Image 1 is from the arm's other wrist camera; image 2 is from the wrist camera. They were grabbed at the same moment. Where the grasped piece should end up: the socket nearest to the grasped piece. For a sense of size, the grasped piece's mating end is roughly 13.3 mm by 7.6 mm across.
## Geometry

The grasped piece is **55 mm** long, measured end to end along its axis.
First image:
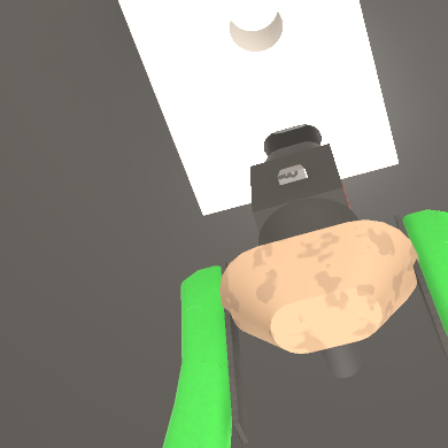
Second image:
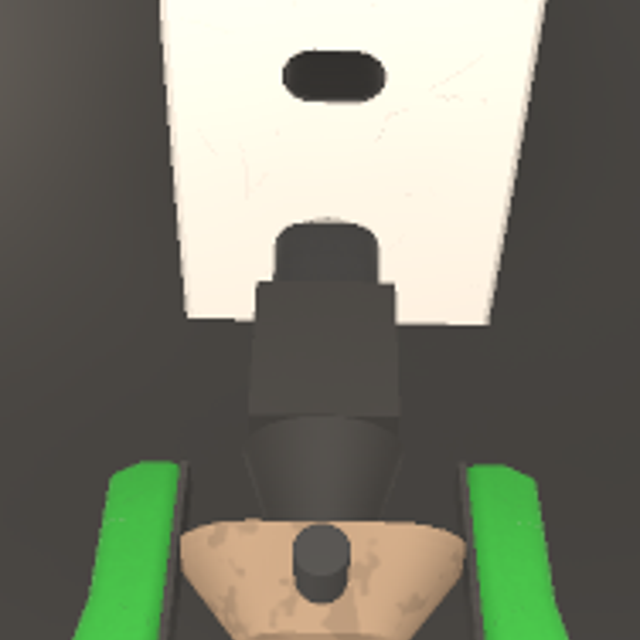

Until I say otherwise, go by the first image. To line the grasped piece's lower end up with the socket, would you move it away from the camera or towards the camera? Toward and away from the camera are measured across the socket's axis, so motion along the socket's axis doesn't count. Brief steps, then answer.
The first image: leading end at (295, 160), socket at (292, 142)
The second image: leading end at (326, 241), socket at (334, 76)
Let g be the gap along the axis, d the offset away from the first image's camera, and s the offset to the right in the first image
s ≈ -0.2 mm
In the first image it looks 3.9 mm out along the axis: 0.51 g + 0.86 d = 3.9
In the second image it looks 21.3 mm out along the axis: 0.54 g - 0.84 d - 0.09 s = 21.3
Solving: g = 24.2 mm, d = -9.8 mm
Final answer: Away
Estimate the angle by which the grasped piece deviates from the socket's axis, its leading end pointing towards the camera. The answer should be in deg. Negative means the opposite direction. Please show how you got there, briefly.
If it were straight, the grasped piece would be seen about 32° from end-on
It's seen about 25° from end-on
Its back end leans 32 - 25 = 7° towards the camera, so its leading end points away from the camera
Final answer: -7
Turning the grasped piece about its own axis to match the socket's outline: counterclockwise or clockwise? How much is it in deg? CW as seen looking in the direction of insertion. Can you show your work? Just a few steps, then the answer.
Across its leading end, its midline runs from (267, 168) to (323, 152)
Matched to the socket, that would run from (266, 168) to (323, 153)
So it's rolled about 1° counterclockwise
Final answer: Clockwise, 1°
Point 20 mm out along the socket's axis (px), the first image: (302, 187)
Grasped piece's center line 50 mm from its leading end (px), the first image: (321, 300)
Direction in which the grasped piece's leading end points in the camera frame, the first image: [0.06, -0.35, 0.93]
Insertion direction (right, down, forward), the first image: [0.02, -0.46, 0.89]
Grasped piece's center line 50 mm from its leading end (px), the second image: (321, 603)
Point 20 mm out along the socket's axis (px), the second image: (333, 161)
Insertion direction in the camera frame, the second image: [0.01, -0.78, 0.63]
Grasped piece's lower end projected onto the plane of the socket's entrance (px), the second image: (328, 133)
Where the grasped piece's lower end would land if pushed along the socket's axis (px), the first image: (284, 108)
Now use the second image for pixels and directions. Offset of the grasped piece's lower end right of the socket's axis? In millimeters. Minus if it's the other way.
-0.8
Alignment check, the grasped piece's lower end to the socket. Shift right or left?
Right
